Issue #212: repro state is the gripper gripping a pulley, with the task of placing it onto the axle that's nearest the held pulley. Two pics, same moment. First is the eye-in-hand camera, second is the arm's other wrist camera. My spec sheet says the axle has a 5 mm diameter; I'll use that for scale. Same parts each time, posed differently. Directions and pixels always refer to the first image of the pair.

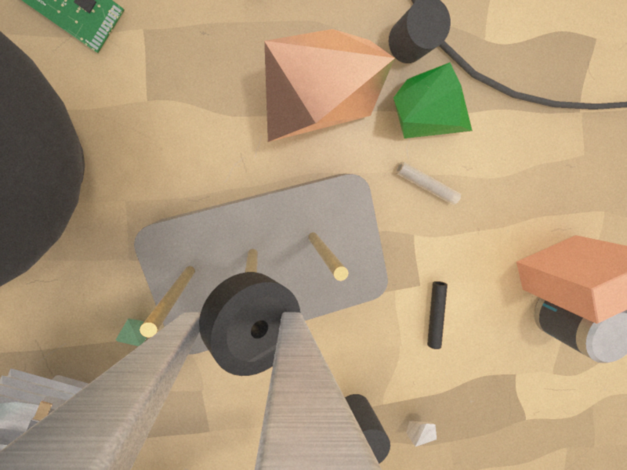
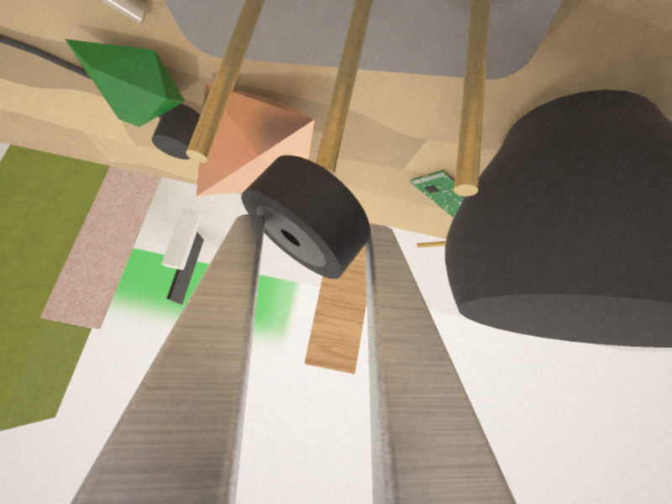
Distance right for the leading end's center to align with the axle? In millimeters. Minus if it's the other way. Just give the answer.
1
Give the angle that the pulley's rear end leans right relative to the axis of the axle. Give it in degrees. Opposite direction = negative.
26
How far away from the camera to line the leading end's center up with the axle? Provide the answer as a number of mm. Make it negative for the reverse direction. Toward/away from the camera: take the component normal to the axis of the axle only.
-1
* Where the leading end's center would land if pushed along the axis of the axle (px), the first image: (244, 303)

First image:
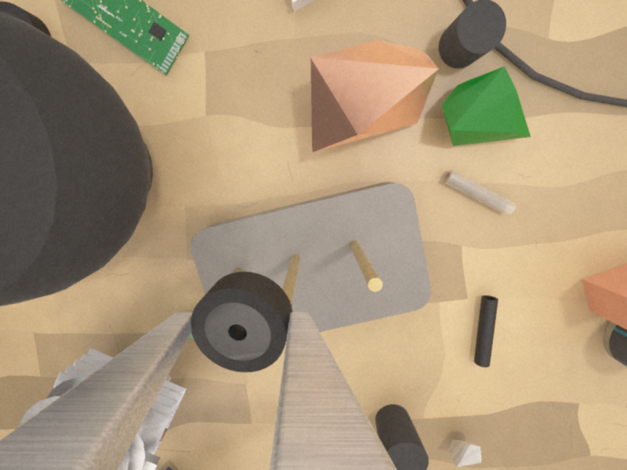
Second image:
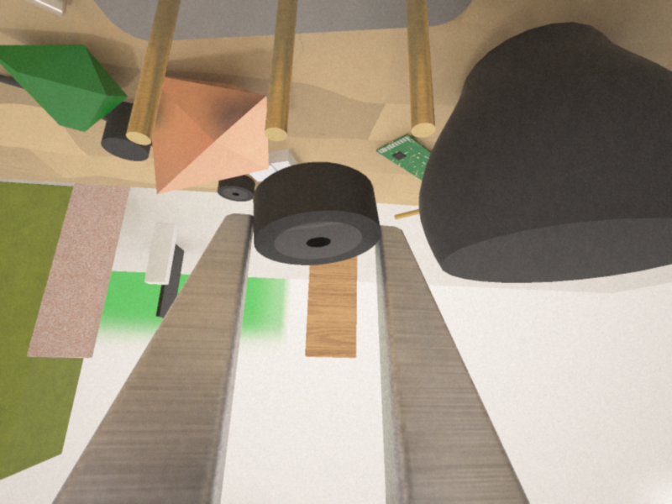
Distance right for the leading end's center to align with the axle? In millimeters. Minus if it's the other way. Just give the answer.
10
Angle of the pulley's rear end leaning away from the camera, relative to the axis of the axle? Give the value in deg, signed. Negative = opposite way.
9
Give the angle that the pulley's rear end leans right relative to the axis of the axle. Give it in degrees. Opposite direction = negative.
-4
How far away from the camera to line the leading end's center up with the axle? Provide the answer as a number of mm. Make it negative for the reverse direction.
1
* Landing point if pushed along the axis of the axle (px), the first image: (257, 294)

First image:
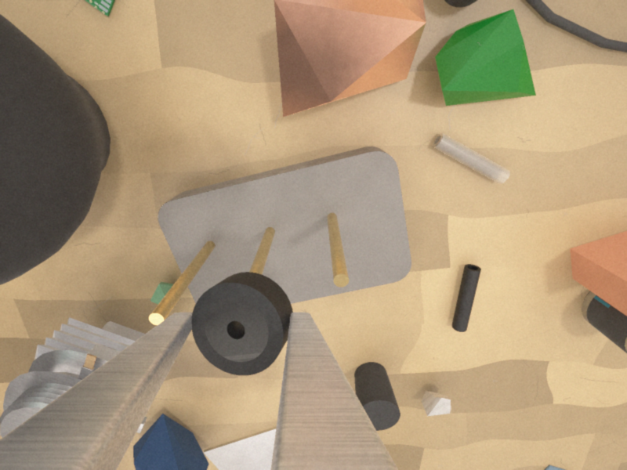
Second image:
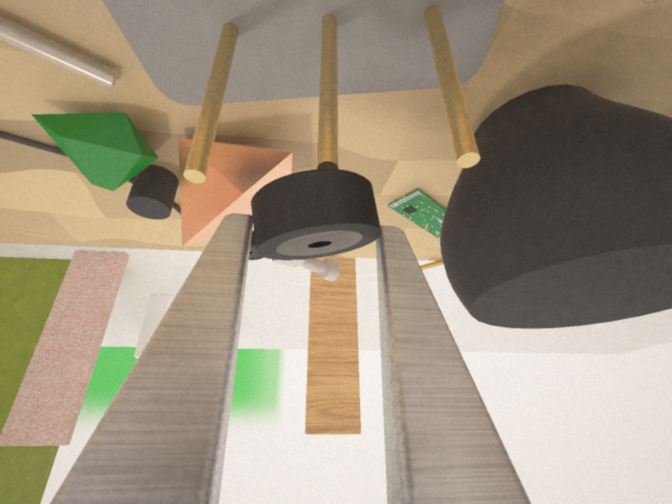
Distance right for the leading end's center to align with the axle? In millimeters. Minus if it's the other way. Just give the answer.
-3
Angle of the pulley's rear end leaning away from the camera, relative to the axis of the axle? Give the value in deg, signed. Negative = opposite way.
-9
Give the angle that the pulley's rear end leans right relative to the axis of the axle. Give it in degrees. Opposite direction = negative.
-15
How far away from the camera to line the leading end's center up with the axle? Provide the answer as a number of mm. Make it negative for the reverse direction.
2
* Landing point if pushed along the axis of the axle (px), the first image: (256, 299)
